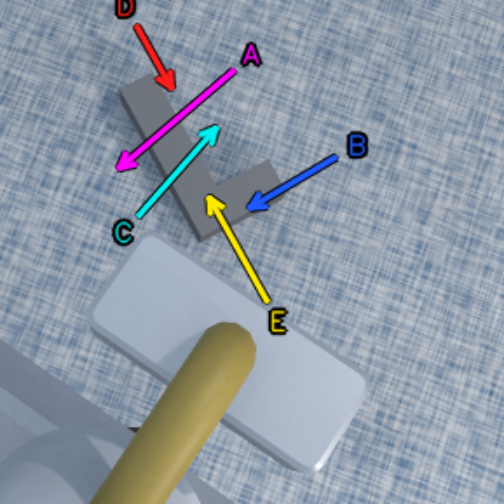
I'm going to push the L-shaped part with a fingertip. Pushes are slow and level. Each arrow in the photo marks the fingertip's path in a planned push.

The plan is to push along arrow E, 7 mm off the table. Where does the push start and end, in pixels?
From (267, 301) to (209, 198)

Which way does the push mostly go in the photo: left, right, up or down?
up

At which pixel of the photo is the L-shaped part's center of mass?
(194, 166)

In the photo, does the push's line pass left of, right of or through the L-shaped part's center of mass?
Through it

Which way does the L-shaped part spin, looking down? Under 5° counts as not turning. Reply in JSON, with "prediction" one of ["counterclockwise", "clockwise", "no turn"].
{"prediction": "no turn"}
